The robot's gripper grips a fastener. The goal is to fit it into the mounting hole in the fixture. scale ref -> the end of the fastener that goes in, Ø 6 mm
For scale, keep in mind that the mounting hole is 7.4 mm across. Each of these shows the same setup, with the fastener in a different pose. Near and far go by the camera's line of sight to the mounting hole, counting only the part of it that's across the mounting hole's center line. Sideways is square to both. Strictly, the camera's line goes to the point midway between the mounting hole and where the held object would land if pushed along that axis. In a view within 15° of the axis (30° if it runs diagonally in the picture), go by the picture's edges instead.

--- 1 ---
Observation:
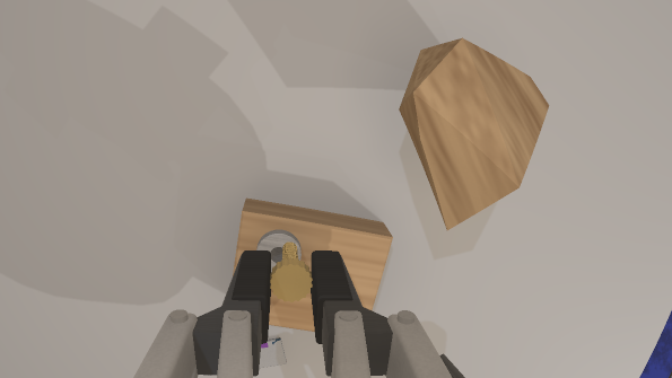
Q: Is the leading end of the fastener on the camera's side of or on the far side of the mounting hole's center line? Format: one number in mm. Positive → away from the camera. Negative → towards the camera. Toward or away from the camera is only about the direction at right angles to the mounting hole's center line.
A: -6

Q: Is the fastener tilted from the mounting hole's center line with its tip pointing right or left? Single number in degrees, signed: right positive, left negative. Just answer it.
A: 0
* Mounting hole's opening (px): [278, 255]

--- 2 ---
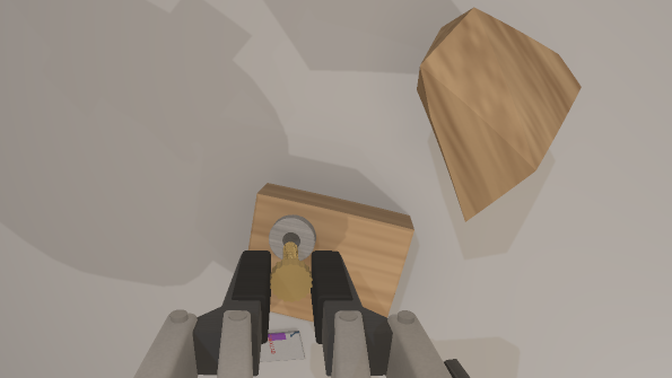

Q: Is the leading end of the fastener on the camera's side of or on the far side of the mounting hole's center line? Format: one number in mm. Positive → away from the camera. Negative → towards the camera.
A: +2

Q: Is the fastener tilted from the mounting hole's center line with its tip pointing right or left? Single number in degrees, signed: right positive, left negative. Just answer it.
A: -9
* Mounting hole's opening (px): [291, 240]

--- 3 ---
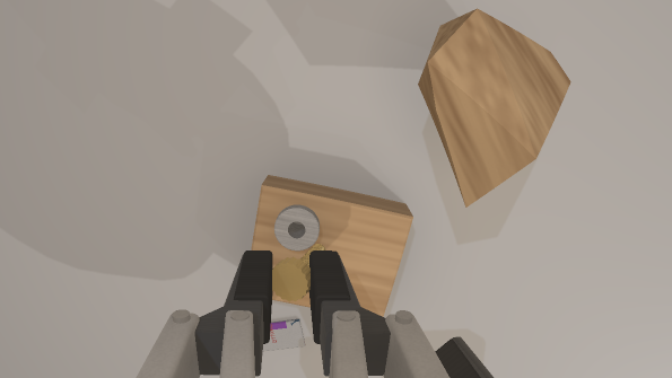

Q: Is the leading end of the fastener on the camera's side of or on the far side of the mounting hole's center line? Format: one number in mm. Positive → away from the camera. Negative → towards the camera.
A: +3

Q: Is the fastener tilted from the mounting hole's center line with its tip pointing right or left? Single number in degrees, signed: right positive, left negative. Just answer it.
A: +17
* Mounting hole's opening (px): [296, 230]

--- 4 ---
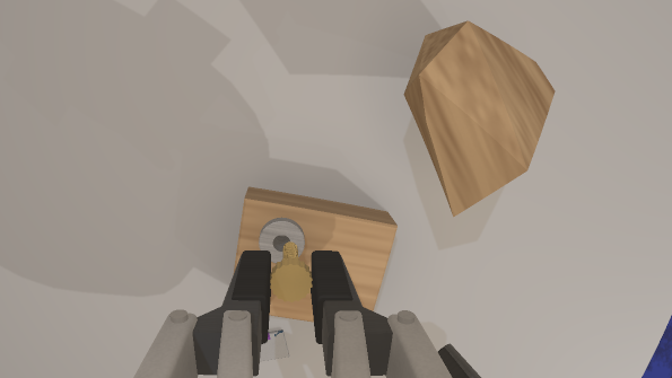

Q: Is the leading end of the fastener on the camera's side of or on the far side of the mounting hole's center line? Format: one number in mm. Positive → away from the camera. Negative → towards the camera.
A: 0

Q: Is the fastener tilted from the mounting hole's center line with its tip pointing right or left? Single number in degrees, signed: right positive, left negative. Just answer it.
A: 0
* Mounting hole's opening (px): [281, 243]
